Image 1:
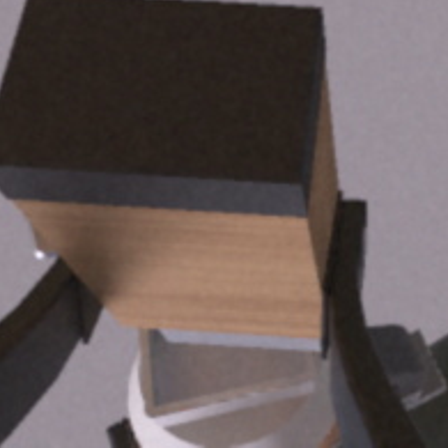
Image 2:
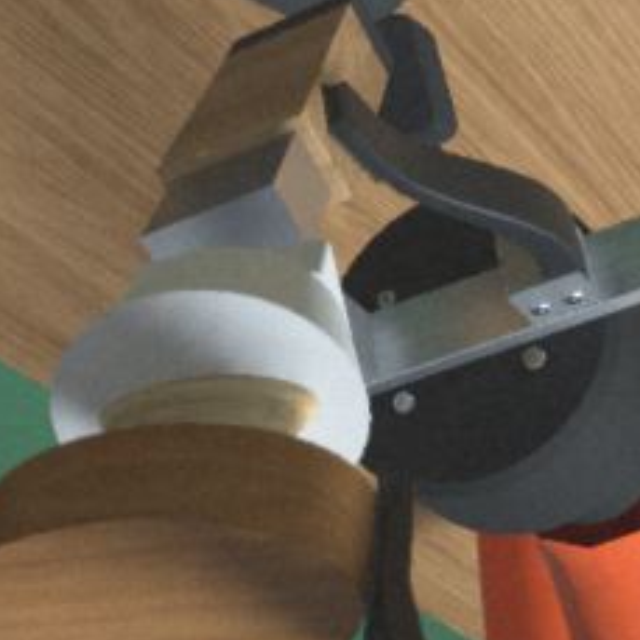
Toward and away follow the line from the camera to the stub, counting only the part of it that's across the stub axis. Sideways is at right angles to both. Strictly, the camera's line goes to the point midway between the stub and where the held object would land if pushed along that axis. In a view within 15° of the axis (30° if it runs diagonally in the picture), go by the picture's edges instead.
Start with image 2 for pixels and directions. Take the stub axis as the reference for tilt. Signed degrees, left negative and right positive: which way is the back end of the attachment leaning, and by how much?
+2°
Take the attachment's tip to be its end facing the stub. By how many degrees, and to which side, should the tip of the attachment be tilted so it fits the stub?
2° to the right
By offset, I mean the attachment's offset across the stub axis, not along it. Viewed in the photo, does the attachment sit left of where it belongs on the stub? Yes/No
No
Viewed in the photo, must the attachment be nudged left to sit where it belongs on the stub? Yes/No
Yes
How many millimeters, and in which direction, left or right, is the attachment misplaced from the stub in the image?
6.4 mm, right
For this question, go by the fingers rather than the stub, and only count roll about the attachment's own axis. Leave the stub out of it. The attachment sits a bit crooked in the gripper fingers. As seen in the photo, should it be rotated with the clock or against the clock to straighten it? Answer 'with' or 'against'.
with
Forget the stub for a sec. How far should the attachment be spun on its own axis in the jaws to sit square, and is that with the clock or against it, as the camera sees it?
14 degrees with the clock
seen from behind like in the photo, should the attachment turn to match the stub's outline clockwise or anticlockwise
anticlockwise
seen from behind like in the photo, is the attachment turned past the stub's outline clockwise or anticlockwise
clockwise
